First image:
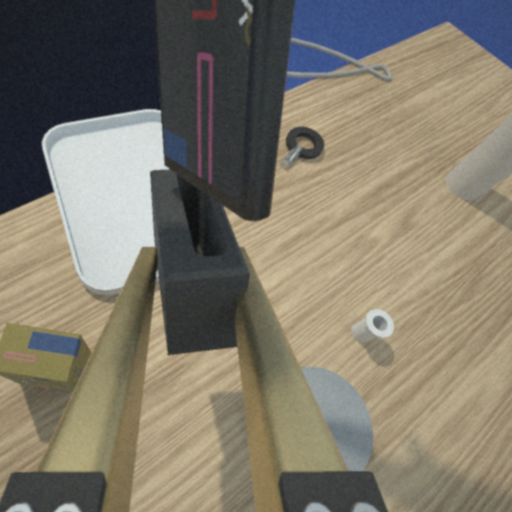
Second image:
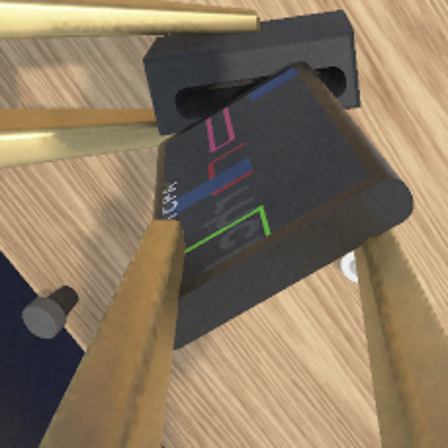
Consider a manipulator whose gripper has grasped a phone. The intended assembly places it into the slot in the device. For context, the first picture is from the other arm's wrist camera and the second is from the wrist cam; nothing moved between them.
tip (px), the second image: (235, 114)
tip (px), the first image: (209, 185)
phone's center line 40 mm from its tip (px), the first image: (211, 60)
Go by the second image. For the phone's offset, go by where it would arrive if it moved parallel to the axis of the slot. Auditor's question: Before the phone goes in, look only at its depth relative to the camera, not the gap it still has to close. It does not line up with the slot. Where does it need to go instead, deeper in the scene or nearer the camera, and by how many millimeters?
Nearer the camera, 4.5 mm
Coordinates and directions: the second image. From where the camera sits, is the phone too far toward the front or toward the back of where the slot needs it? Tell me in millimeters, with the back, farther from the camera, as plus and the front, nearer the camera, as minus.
+4.5 mm
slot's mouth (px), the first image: (198, 206)
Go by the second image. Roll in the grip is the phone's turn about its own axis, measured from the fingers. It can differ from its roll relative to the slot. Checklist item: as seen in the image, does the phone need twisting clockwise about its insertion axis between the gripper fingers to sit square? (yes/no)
Yes
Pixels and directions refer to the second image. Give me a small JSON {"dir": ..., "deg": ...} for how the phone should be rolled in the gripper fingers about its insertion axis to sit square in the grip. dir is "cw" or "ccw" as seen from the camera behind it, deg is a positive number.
{"dir": "cw", "deg": 29}
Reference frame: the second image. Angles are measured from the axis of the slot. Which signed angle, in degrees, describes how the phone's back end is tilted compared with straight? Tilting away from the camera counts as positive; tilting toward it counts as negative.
-3°
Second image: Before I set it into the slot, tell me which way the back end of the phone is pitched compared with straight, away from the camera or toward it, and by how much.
Toward the camera by 3°
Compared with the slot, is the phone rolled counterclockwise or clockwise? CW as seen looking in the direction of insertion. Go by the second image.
counterclockwise
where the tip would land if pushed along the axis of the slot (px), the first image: (208, 219)
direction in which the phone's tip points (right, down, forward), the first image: [0.01, 0.82, 0.57]
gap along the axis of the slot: 14.5 mm
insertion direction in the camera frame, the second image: [-0.03, -0.45, 0.89]
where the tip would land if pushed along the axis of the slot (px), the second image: (237, 103)
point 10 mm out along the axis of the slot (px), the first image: (198, 184)
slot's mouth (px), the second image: (260, 93)
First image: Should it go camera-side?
No.
